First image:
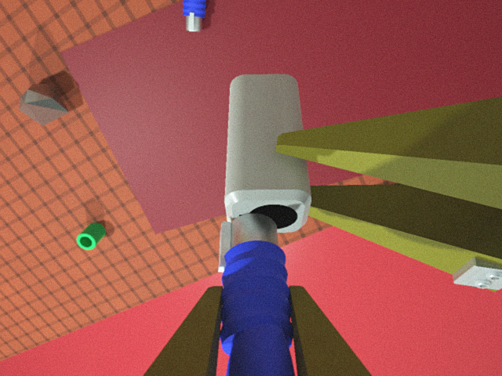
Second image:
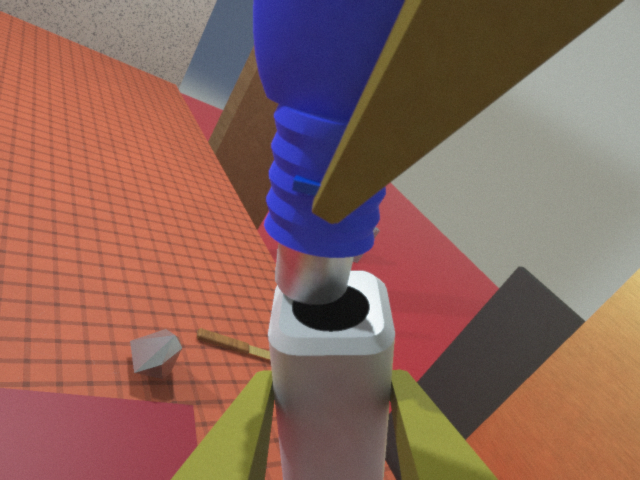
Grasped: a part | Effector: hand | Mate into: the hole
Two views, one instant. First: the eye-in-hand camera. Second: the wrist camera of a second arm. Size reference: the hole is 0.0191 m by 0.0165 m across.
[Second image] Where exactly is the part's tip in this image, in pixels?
(310, 282)
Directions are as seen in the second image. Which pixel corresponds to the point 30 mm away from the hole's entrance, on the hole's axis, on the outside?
(329, 171)
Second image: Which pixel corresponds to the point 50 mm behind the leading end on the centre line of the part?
(350, 41)
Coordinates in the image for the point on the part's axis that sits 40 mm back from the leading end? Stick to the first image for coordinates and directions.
(257, 350)
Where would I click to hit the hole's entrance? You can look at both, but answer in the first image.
(272, 217)
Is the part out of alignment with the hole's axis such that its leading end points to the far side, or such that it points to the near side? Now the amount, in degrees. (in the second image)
Far side, 2 degrees
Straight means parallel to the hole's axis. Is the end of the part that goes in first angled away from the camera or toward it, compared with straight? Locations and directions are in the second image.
away
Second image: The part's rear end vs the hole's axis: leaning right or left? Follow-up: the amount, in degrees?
Right, 9 degrees
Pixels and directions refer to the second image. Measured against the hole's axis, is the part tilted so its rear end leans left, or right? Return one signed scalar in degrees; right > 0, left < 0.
+9
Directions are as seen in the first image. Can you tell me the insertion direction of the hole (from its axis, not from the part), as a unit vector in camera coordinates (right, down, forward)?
[0.00, -0.82, 0.57]
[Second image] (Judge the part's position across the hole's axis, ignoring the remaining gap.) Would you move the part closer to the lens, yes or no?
Yes
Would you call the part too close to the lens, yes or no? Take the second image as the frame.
No
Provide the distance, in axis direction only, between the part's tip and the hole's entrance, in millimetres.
1 mm
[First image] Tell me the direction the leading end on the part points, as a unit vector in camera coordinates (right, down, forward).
[-0.02, -0.72, 0.70]
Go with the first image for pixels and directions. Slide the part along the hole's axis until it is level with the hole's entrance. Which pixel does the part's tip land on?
(252, 224)
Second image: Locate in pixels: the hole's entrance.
(330, 305)
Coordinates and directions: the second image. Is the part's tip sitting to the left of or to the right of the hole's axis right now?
Left
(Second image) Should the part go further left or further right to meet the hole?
right
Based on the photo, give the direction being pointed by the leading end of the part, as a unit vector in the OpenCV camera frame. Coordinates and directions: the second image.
[-0.14, 0.85, 0.52]
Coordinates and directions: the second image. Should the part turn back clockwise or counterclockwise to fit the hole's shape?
counterclockwise
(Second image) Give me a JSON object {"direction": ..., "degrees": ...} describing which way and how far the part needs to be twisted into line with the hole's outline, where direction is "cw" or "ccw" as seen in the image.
{"direction": "ccw", "degrees": 12}
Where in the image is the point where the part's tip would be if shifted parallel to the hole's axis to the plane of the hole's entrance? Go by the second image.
(311, 287)
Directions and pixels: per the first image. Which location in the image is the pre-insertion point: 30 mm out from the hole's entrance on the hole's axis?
(276, 310)
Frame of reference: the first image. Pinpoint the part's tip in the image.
(252, 228)
